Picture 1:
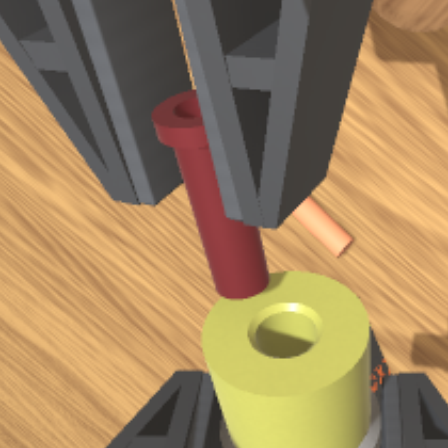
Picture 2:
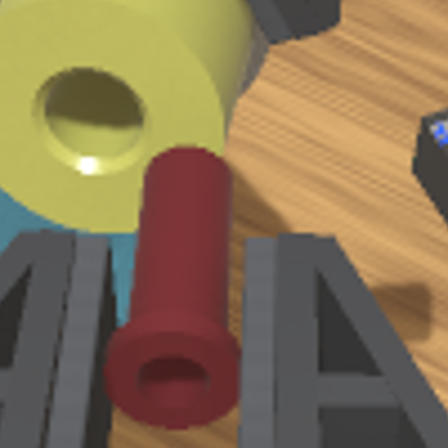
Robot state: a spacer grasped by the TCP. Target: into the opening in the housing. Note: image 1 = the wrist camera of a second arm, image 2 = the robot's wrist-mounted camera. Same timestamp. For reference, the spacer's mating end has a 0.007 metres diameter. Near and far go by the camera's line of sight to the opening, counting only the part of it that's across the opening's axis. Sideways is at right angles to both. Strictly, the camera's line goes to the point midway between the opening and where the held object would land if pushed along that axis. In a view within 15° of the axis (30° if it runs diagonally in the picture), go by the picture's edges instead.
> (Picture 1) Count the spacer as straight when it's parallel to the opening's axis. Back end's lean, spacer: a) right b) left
b

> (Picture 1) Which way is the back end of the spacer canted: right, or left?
It's canted left.

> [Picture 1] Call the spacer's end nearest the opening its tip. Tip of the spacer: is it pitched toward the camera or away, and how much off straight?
Toward, 8°

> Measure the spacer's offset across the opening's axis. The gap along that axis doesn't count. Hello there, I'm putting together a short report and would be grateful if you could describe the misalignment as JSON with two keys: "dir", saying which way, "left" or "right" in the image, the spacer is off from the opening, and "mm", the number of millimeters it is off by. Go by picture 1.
{"dir": "left", "mm": 4.1}

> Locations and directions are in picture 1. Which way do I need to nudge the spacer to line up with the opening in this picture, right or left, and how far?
Right, 4.1 mm

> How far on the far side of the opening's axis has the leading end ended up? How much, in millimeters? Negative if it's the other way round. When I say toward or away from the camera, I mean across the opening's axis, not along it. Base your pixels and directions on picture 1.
7.5

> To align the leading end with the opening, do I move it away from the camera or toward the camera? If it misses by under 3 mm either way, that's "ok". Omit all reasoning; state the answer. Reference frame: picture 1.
toward

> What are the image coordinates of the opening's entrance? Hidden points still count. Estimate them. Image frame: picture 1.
[285, 329]

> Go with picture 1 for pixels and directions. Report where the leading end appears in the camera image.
[242, 282]

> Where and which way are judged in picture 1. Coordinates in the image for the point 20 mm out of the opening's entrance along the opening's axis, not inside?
[262, 188]

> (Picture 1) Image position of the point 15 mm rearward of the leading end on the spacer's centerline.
[213, 168]

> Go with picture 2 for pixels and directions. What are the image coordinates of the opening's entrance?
[91, 121]

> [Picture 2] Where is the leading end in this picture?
[188, 182]

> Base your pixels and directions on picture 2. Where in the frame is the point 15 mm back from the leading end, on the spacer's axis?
[178, 315]

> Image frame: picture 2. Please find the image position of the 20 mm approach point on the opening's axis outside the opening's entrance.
[27, 275]

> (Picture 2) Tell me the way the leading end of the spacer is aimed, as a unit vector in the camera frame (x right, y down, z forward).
[0.01, -0.73, 0.68]

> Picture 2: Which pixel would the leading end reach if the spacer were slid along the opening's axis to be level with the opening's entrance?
[192, 170]

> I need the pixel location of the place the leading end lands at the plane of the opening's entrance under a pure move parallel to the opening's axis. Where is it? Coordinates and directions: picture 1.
[245, 292]

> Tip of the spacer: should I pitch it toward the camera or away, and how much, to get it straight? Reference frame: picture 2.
Away, 3°

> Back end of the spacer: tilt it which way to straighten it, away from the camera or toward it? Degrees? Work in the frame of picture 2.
Toward the camera, 3°
